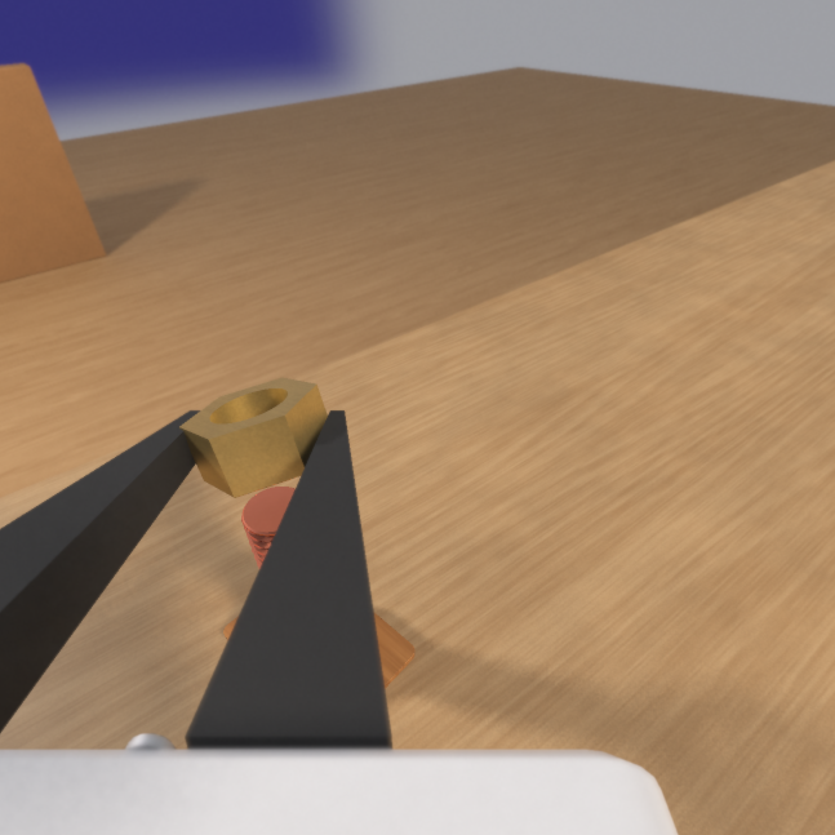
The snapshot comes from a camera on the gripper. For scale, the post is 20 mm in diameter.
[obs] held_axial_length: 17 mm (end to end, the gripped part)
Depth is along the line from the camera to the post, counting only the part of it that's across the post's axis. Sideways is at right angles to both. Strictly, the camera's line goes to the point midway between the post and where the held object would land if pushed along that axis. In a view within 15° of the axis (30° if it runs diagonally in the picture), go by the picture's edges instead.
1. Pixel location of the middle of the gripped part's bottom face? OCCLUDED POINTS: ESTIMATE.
[271, 460]

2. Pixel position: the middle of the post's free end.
[274, 508]

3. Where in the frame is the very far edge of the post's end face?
[268, 488]

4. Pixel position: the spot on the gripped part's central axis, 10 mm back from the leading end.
[258, 428]

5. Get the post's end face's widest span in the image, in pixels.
63 px

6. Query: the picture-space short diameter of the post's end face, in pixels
43 px

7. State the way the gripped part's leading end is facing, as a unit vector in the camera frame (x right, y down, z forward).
[0.23, 0.89, 0.39]

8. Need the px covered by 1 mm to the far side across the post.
2.4

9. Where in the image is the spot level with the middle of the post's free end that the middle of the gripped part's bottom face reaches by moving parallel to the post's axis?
[284, 508]

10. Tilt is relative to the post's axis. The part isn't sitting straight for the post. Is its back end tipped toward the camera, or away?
Away

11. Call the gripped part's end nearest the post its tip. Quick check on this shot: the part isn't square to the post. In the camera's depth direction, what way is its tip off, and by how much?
Toward the camera, 17°

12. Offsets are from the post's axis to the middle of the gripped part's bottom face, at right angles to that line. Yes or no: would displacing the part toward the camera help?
No

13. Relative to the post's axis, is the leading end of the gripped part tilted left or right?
Right

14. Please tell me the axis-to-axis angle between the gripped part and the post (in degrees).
18°
